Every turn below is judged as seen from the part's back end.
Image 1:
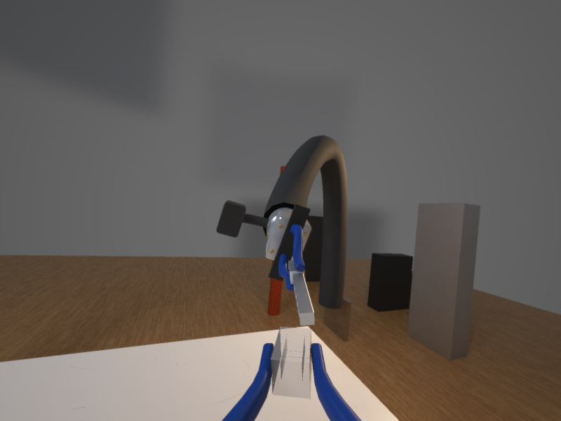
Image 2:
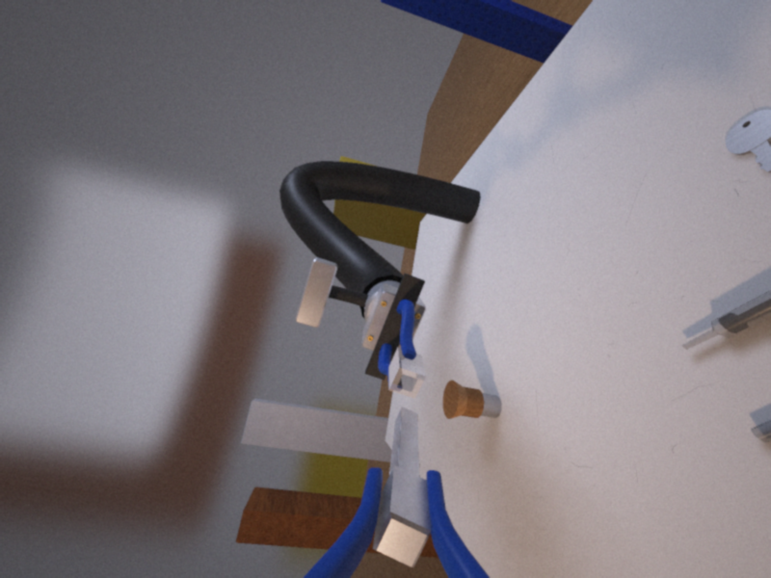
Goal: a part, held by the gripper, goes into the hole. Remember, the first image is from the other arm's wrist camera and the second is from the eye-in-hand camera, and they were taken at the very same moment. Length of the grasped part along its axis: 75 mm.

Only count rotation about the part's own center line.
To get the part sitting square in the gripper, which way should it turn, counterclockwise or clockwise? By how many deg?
counterclockwise, 23.6 degrees
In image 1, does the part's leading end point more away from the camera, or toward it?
toward
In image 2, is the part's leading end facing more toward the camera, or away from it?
away
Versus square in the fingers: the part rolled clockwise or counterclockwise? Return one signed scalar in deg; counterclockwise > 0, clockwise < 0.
-23.6
